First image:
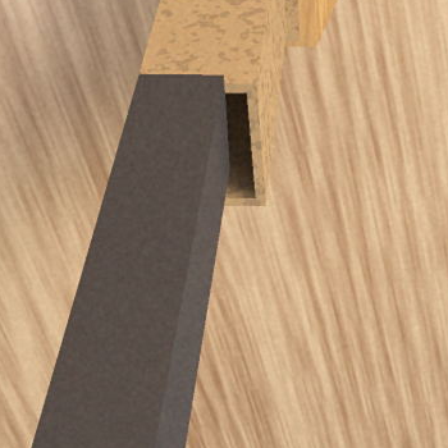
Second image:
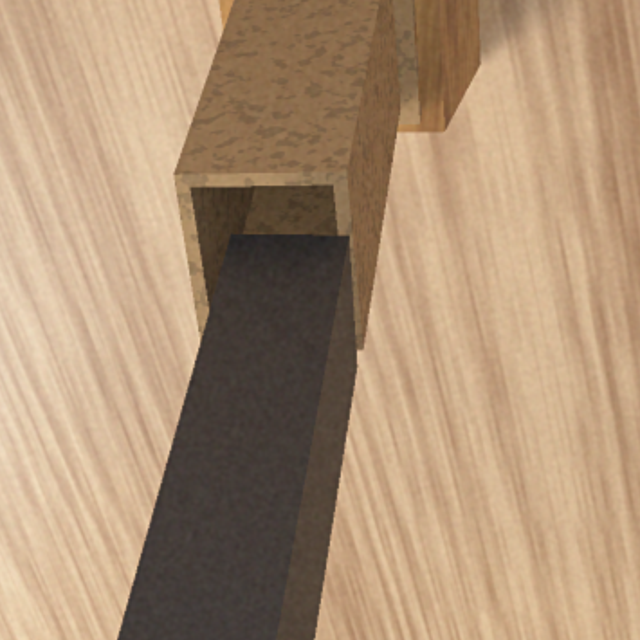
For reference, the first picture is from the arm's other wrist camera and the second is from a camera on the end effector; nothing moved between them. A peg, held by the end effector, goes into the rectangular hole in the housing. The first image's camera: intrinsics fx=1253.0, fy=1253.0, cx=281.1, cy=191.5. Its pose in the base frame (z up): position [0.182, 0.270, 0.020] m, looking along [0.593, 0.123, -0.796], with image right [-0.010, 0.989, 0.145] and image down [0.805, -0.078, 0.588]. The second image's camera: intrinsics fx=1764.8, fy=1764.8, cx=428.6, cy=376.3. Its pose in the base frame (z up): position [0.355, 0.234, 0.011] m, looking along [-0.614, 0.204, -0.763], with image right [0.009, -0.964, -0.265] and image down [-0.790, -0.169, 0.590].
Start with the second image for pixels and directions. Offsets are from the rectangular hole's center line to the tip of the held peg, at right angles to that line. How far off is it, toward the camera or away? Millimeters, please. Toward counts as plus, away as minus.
-3.1 mm

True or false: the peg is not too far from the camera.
False

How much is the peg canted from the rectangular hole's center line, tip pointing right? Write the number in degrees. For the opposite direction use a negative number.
0

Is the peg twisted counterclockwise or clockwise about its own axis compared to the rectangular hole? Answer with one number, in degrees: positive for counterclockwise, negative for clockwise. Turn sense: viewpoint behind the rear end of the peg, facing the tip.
-2
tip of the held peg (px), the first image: (185, 123)
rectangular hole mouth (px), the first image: (202, 147)
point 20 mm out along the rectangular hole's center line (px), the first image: (182, 251)
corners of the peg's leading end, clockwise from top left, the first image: (139, 73), (223, 74), (229, 170), (149, 168)
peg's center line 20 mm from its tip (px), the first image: (163, 226)
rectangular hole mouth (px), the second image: (271, 265)
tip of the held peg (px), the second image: (295, 302)
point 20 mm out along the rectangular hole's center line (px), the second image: (236, 409)
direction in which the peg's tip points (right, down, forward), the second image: [0.06, -0.60, 0.80]
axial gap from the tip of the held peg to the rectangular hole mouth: 0.1 mm
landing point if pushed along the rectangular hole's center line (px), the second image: (296, 301)
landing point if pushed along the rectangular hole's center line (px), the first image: (185, 122)

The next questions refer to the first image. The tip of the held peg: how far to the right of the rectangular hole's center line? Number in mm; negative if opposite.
-2.7

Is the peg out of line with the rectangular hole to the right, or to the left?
left
